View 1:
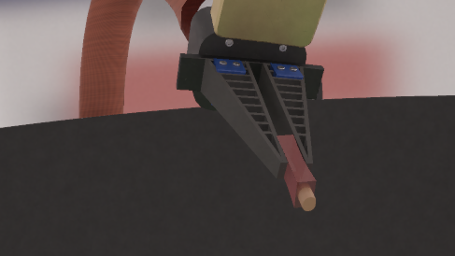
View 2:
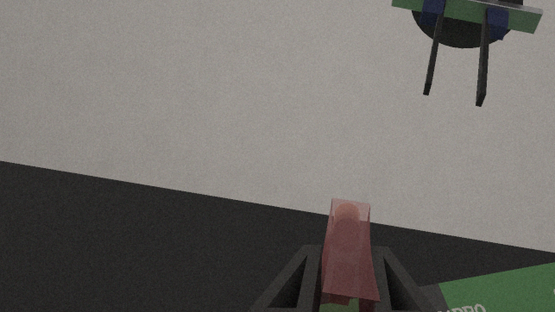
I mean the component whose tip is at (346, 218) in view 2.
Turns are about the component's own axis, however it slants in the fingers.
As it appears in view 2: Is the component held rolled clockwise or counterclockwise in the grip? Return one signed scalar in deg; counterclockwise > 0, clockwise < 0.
-8
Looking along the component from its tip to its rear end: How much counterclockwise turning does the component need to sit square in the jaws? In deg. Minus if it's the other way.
-8
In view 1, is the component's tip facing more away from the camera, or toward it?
toward
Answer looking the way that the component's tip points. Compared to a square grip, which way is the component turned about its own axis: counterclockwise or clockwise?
clockwise
